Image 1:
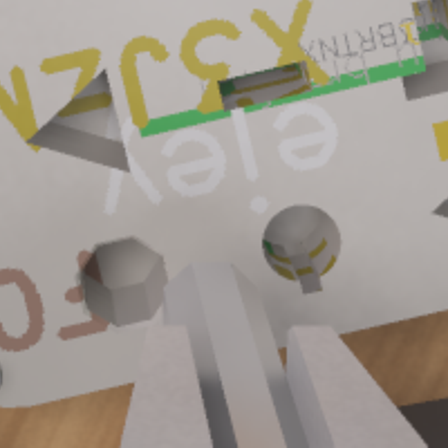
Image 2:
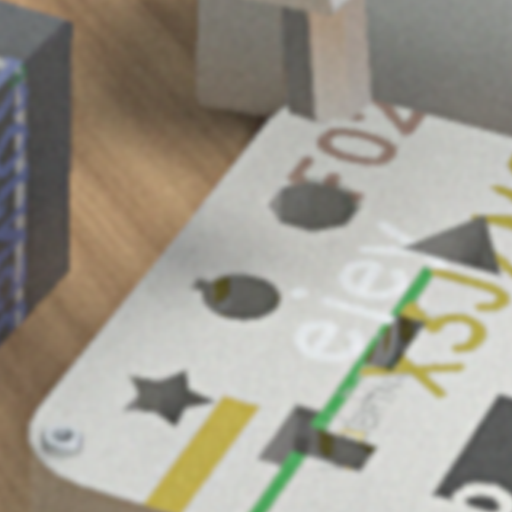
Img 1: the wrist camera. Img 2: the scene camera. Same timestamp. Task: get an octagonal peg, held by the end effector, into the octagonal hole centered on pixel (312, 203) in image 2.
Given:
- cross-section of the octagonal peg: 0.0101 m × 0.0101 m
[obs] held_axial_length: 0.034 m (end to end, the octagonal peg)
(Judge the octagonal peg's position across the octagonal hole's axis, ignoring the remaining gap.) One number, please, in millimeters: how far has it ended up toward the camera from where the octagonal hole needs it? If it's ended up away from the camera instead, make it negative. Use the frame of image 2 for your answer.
+10.0 mm
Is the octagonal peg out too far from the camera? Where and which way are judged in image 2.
No
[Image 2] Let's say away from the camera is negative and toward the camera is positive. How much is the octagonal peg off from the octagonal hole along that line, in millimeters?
+10.0 mm
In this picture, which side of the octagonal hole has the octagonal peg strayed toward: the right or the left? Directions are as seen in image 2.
It has strayed toward the right.
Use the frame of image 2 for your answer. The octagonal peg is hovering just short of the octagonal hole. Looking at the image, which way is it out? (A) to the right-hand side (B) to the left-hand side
A
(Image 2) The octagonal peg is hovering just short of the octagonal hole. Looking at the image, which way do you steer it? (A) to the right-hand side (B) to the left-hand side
B
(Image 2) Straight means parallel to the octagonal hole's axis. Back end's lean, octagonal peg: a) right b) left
b
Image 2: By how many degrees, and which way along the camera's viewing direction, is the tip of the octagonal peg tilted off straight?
3° toward the camera
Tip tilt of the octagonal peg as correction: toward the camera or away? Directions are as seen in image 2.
As correction, the tip should be tilted 3° away from the camera.
